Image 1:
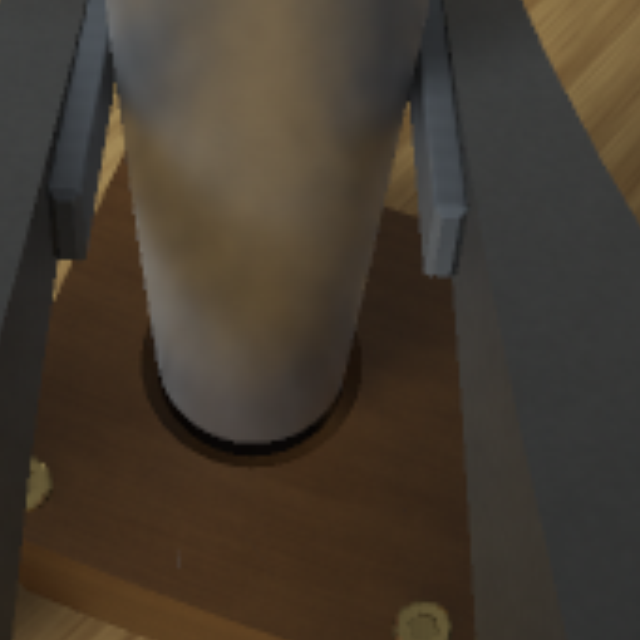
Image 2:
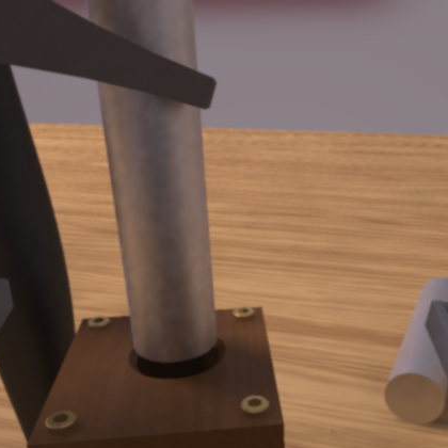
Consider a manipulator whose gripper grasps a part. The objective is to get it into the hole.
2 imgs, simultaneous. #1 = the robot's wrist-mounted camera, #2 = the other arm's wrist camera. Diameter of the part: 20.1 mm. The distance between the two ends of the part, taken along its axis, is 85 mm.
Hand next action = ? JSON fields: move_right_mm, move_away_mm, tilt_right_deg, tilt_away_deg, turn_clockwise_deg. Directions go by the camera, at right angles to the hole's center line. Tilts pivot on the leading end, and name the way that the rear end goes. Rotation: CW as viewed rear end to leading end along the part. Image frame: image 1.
{"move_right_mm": 0.0, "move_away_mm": 0.1, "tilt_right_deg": 0, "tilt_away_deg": 0, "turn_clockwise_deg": 0}
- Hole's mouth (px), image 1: (251, 361)
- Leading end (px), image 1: (252, 352)
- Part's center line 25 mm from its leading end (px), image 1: (255, 263)
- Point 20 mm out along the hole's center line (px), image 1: (253, 295)
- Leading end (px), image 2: (175, 340)
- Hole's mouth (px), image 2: (177, 352)
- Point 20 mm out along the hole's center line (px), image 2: (169, 278)
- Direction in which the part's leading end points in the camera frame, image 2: [0.02, 0.91, 0.41]
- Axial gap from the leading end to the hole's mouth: 3.4 mm
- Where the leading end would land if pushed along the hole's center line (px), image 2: (177, 352)
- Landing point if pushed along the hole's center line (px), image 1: (251, 362)
